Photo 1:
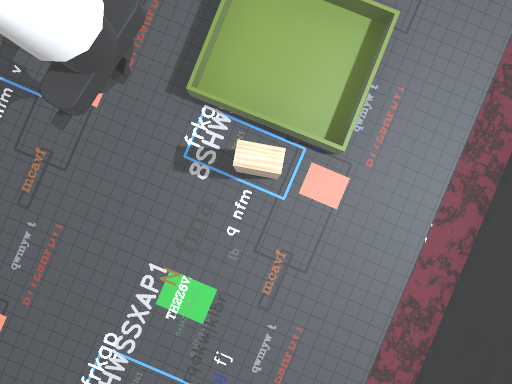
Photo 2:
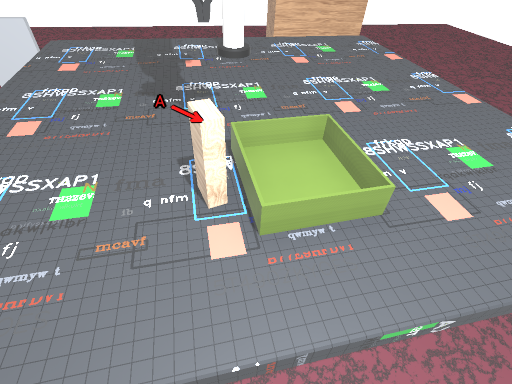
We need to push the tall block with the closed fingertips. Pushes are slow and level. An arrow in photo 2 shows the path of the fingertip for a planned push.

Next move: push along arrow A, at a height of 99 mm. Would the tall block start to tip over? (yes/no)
yes
